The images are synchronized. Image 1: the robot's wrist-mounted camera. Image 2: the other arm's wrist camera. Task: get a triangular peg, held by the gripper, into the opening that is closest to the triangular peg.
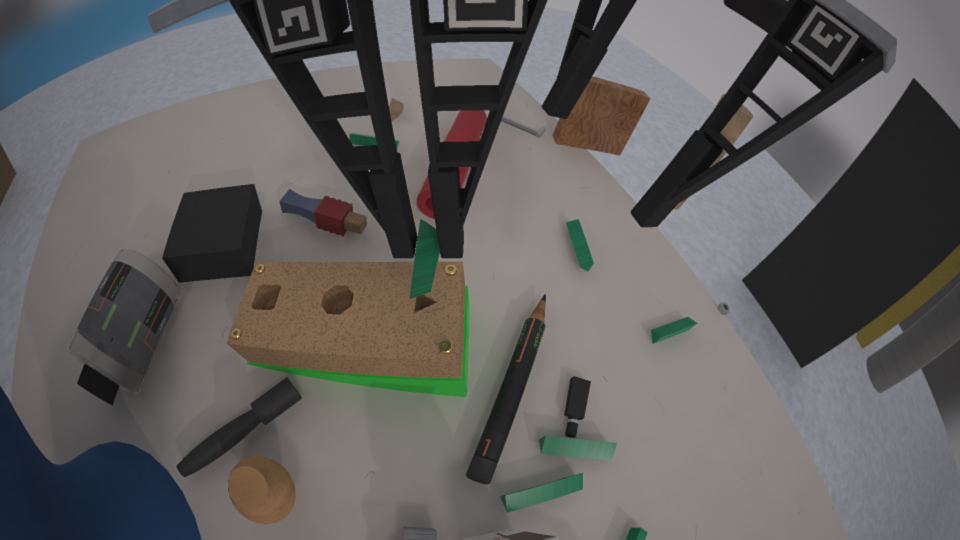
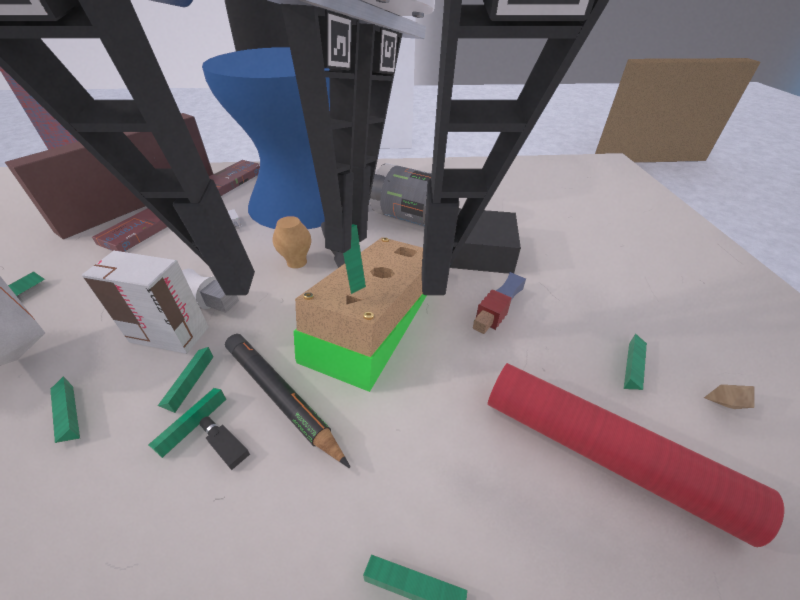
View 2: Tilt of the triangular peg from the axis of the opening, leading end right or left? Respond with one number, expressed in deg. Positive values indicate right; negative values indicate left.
+9
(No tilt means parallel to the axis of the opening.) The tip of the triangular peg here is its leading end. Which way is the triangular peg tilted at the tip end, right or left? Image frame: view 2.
Right
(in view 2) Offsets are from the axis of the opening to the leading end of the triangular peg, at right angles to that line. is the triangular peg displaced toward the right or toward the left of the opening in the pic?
toward the right
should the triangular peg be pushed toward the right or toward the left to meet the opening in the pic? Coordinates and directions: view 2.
toward the left
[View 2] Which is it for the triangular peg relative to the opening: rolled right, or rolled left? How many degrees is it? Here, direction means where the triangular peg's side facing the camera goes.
0 degrees
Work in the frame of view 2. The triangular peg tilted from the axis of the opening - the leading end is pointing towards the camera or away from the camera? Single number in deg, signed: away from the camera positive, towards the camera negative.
+11
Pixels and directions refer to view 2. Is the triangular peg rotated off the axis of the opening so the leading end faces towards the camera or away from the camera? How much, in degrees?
Away, 11 degrees
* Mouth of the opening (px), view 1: (422, 301)
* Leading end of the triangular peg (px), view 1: (417, 289)
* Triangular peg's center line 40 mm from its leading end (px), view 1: (426, 234)
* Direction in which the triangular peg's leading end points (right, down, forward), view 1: [-0.24, 0.54, 0.81]
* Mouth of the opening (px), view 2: (352, 299)
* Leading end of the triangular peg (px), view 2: (355, 288)
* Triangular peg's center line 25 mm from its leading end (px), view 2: (349, 253)
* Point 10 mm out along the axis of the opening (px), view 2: (352, 284)
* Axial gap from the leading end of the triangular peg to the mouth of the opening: 7.3 mm
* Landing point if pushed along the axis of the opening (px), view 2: (355, 298)
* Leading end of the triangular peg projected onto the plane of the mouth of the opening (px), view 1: (419, 298)
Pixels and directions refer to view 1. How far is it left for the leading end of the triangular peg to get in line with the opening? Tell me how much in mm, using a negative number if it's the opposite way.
-0.8
